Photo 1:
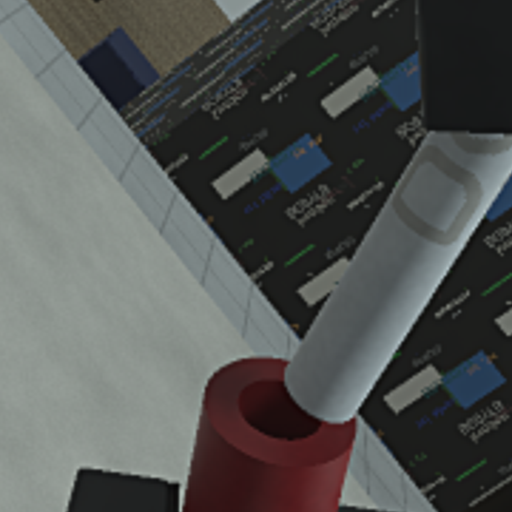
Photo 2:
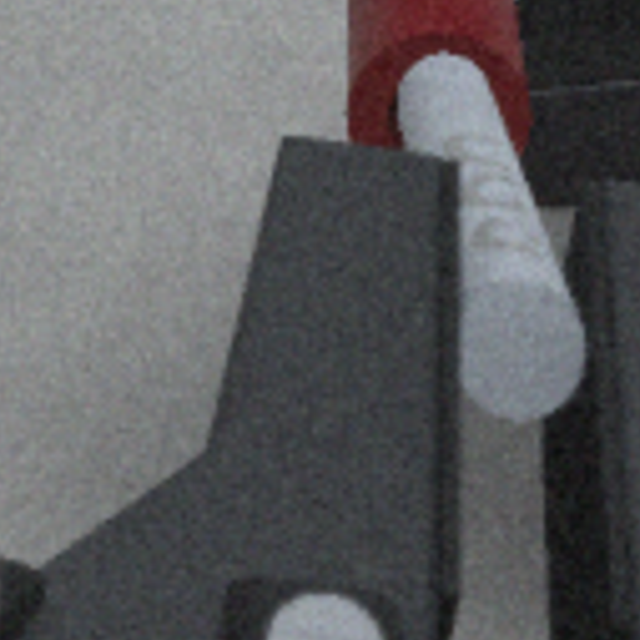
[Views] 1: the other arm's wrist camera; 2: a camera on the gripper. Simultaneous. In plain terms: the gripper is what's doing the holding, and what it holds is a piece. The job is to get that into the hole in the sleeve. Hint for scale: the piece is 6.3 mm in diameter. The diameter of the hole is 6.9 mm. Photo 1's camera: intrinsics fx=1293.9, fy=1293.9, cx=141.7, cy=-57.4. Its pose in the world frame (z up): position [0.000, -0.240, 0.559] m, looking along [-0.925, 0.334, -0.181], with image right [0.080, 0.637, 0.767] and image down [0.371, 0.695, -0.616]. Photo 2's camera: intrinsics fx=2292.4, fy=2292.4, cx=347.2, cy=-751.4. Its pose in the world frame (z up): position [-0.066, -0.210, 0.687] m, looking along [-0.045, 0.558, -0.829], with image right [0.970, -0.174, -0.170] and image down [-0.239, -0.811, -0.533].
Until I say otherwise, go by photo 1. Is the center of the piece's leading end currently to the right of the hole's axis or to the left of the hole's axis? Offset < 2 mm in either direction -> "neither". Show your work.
Tip at x=320, y=390, hole at x=280, y=409
Gap along the axis ≈ 2.9 mm
Pushed straight in, it lands at x=313, y=418
Its miss has a component of 35.1 px to the right
Scale that way ≈ 12.68 px/mm
Offset = 35.1 / 12.68 = 2.8 mm
Answer: right

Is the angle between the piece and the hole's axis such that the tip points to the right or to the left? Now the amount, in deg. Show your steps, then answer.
Tip at x=320, y=390
20 mm back along its center line: x=438, y=202
If it were straight, that would be at x=370, y=174
The difference has a component of 72.2 px to the right
At about 13.98 px/mm, that's 72.2 / 13.98 = 5.2 mm
Its back end leans asin(5.2 / 20) = 15° that way, so its tip points to the left
Answer: 15 deg left
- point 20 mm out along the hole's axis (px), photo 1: x=326, y=198
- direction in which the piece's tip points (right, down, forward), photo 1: [-0.37, 0.83, 0.42]
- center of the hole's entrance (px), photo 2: x=438, y=118
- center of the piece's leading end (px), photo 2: x=444, y=102
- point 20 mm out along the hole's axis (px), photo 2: x=450, y=296
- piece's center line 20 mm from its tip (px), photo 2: x=472, y=195
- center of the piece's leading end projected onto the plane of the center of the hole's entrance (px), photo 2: x=442, y=80

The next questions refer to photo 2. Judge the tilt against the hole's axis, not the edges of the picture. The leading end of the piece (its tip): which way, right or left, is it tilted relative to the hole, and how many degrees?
Left, 4°

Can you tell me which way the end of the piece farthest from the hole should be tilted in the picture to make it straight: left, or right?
Left
